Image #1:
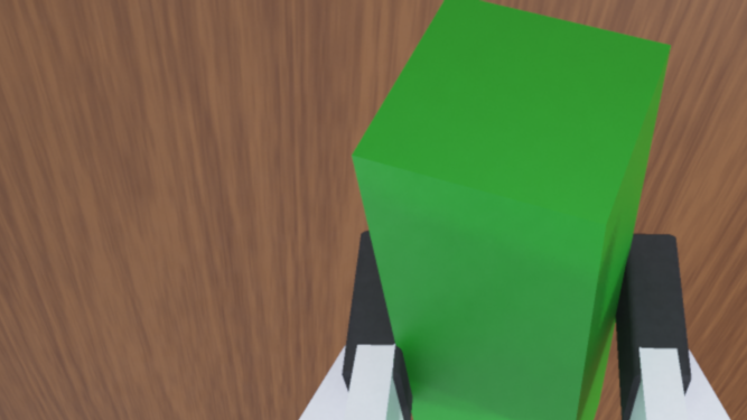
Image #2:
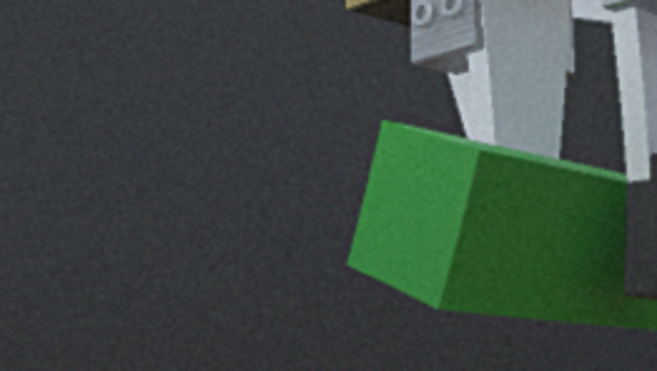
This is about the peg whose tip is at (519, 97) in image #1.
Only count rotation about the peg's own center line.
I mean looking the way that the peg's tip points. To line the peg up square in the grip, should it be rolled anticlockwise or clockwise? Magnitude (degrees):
clockwise, 18.4°
